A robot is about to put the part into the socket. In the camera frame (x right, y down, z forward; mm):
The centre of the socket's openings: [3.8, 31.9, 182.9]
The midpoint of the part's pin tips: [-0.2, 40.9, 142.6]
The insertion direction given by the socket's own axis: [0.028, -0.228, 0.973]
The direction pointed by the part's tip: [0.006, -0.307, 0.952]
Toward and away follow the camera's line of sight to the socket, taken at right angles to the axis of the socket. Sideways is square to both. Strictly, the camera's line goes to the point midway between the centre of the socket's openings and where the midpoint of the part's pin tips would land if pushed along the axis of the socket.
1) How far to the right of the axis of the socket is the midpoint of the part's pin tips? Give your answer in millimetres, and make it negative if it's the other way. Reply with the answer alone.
-2.8
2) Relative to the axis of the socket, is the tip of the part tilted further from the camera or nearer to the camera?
Nearer
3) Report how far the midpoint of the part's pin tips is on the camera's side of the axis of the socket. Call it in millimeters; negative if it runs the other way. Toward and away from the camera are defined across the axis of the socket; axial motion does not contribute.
+0.3
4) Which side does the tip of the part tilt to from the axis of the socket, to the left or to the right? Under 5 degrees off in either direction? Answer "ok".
ok
